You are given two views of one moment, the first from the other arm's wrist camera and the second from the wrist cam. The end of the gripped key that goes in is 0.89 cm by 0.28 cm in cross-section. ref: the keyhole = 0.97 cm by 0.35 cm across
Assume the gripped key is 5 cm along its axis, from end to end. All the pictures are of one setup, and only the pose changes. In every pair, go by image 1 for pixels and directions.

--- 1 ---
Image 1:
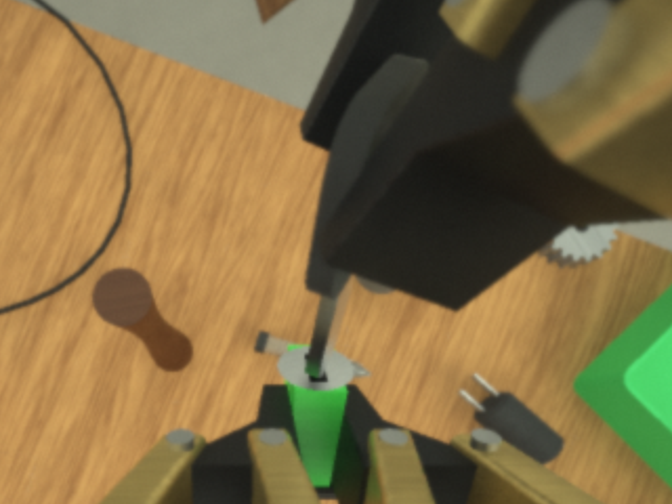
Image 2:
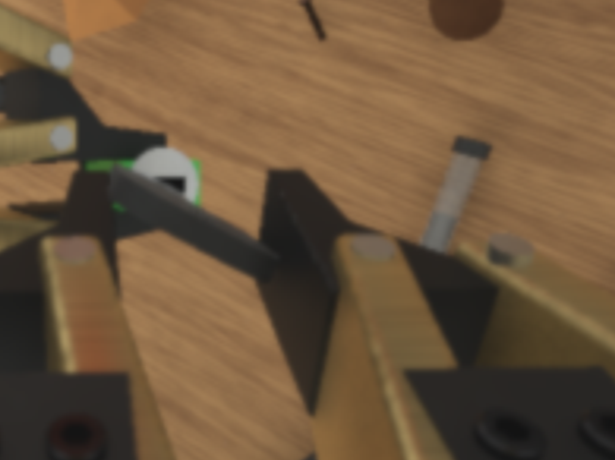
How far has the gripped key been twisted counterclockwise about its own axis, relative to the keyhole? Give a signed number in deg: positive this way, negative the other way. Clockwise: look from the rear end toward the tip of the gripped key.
-29

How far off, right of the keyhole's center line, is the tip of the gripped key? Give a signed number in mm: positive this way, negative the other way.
0.5

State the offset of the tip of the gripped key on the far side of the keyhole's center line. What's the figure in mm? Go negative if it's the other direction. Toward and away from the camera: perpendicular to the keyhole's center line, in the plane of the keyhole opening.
-1.5

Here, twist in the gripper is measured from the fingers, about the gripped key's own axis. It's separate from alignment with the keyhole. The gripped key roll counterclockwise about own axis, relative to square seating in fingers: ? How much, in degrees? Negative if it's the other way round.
-29

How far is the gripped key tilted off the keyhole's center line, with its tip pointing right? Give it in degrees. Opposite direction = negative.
-4

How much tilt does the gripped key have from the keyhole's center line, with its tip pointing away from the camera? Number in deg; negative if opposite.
15
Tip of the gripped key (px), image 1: (317, 369)
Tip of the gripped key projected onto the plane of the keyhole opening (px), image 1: (317, 372)

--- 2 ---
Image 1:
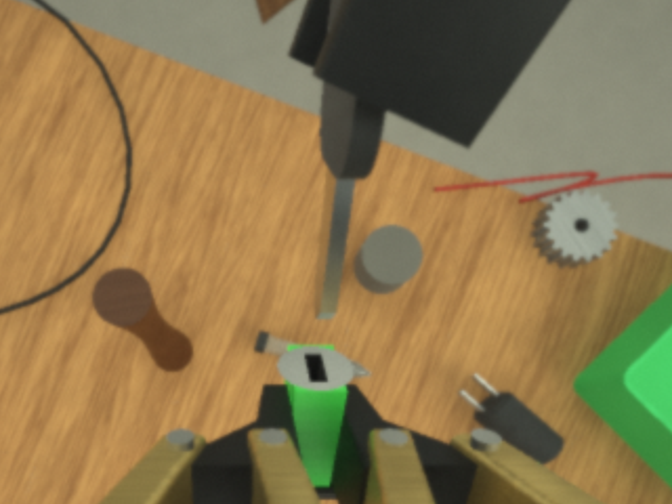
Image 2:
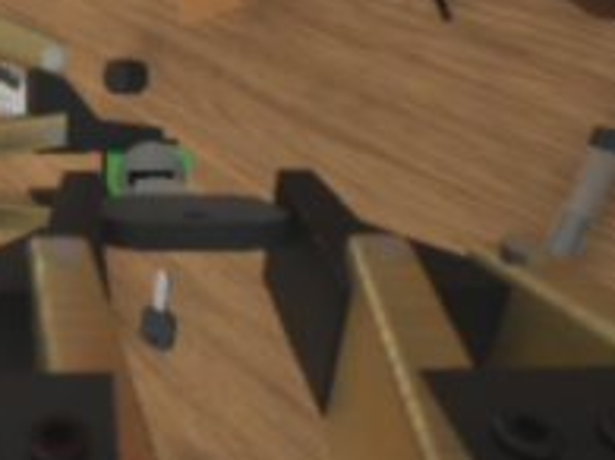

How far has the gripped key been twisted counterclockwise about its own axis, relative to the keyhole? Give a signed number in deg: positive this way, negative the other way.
0

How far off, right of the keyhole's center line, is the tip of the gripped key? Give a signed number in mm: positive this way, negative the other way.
0.0

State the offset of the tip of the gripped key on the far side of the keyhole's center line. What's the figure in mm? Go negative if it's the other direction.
0.0

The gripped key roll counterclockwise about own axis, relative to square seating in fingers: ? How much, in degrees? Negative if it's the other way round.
0

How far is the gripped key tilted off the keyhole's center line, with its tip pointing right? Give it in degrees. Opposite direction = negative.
0

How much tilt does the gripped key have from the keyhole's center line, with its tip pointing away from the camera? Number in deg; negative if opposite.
0
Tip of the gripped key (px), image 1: (322, 315)
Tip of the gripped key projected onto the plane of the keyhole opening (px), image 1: (315, 367)

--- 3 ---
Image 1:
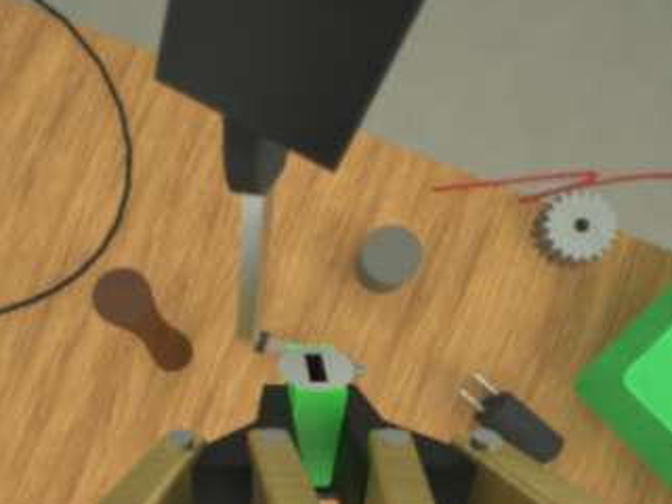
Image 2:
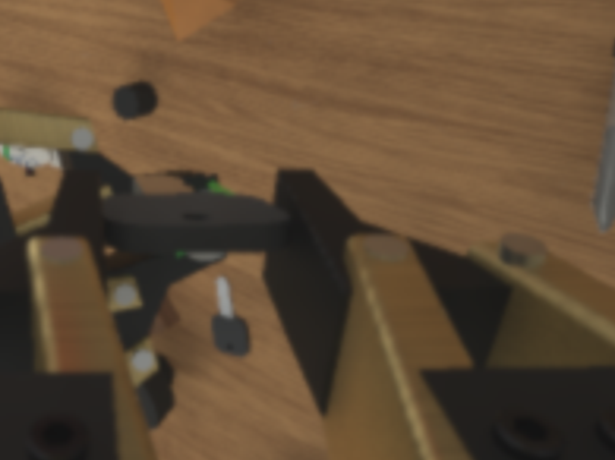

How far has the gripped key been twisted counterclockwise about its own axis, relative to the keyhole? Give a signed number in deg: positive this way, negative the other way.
-15

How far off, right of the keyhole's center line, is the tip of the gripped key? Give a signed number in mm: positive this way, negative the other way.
-12.1

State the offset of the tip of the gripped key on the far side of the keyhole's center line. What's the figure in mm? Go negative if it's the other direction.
-10.6

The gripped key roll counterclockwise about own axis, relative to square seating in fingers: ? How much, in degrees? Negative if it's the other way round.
0

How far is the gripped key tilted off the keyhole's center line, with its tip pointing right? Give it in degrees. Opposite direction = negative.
-2

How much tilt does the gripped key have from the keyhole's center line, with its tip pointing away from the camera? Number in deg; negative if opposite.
0
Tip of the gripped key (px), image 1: (249, 340)
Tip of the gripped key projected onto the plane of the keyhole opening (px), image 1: (248, 395)
